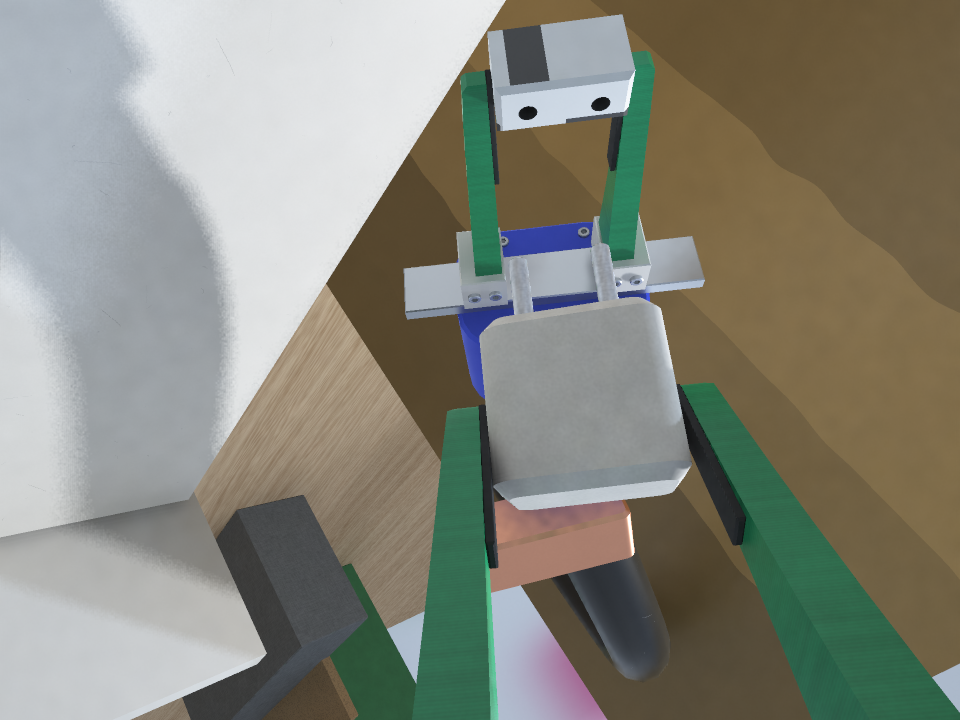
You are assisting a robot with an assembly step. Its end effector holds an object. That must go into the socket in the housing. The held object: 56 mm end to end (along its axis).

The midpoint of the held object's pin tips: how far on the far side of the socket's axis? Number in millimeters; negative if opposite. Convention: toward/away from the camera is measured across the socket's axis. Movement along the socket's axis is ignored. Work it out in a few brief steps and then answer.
Tip at (558, 253), socket at (564, 108)
Gap along the axis ≈ 44.7 mm
Pushed straight in, it lands at (535, 104)
Its miss has a component of 10.8 px nearer to the camera
Scale that way ≈ 2.76 px/mm
Offset = 10.8 / 2.76 = 3.9 mm
Final answer: -3.9
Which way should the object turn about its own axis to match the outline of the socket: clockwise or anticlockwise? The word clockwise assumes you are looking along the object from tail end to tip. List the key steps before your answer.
Across its tip, its midline runs from (508, 261) to (608, 245)
Matched to the socket, that would run from (508, 259) to (608, 248)
So it's rolled about 6° anticlockwise
Final answer: clockwise
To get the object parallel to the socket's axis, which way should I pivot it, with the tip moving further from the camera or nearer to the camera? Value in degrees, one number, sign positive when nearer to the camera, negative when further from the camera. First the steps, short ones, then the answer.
If it were straight, the object would be seen about 59° from end-on
It's seen about 61° from end-on
Its tail end leans 61 - 59 = 2° further from the camera, so its tip points nearer to the camera
Final answer: -2
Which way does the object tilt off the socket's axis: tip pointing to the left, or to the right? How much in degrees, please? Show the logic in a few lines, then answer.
Tip at (558, 253)
50 mm back along its center line: (589, 466)
If it were straight, that would be at (590, 465)
The difference has a component of 1.5 px to the left
At about 4.95 px/mm, that's 1.5 / 4.95 = 0.3 mm
Its tail end leans asin(0.3 / 50) = 0° that way
Final answer: 0°
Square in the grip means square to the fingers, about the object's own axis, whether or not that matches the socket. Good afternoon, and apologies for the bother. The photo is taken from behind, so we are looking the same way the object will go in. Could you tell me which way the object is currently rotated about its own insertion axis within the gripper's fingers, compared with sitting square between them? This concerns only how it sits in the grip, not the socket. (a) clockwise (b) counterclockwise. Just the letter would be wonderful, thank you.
b
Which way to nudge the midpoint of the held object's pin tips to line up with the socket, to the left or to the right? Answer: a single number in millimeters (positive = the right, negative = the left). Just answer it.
7.1
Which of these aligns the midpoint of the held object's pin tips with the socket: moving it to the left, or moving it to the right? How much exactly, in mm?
7.1 mm right
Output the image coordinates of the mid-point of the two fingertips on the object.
(578, 405)
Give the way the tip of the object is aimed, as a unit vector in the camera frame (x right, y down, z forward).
[-0.08, -0.93, 0.35]
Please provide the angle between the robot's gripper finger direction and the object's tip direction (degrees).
37
